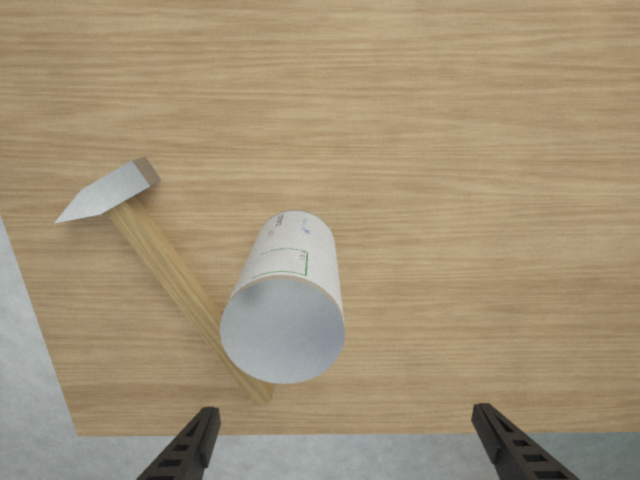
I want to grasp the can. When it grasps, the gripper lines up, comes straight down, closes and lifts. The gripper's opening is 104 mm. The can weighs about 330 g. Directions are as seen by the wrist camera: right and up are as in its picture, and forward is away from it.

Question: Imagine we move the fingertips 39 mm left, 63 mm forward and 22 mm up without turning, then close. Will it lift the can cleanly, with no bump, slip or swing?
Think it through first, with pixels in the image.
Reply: Open fingertips: [184, 325] and [360, 323]
Their height above the table: 101 mm
Way in: clear.
The fingers overlap it by 21 mm from their tips.
Width at the pads: 66 mm
Once gripped, the pads press on it about 10° from head-on.
Weight: about 330 g
Center of mass: [290, 280], 8 mm horizontally from the middle of where it's gripped
The pads can hold that.
Answer: Yes.

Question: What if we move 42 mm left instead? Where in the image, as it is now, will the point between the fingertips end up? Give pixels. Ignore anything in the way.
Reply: [244, 413]
